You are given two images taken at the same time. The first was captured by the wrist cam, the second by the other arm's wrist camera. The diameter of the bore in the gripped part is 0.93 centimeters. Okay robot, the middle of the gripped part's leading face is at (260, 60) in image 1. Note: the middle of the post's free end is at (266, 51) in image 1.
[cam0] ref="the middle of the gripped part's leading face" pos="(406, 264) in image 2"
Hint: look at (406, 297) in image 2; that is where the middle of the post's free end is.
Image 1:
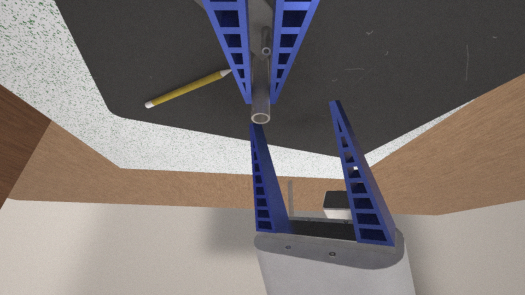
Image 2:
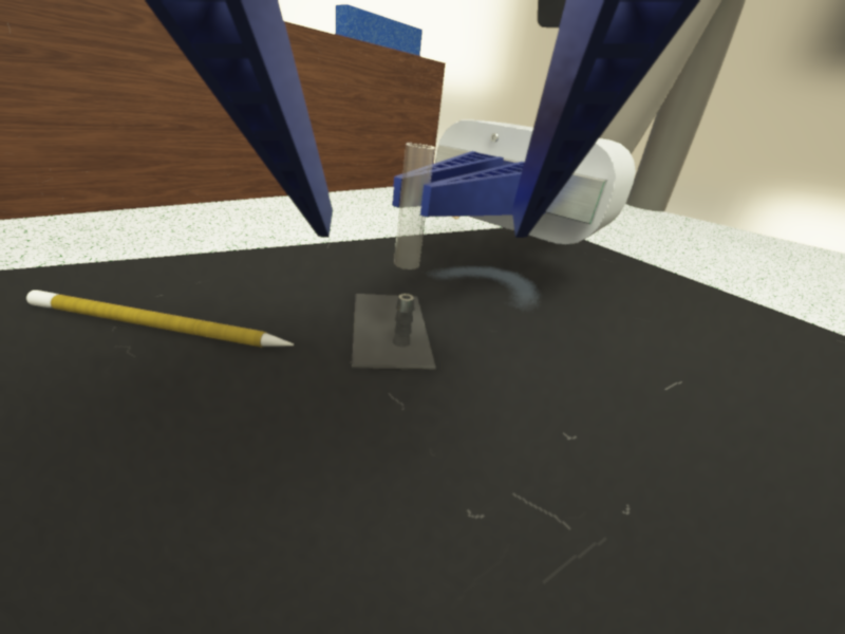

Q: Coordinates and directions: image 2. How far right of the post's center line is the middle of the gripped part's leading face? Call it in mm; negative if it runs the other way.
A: -1.6
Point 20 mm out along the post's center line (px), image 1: (266, 69)
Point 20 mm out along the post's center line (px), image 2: (410, 256)
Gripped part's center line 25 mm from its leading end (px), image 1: (260, 86)
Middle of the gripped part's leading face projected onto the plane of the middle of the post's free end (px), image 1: (261, 47)
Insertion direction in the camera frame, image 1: [0.02, -0.89, 0.46]
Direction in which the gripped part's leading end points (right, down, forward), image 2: [-0.13, 0.87, 0.48]

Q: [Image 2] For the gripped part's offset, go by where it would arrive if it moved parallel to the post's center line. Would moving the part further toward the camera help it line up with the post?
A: Yes

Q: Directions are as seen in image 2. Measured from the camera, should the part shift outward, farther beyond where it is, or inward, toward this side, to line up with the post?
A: Inward
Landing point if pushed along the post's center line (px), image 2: (403, 292)
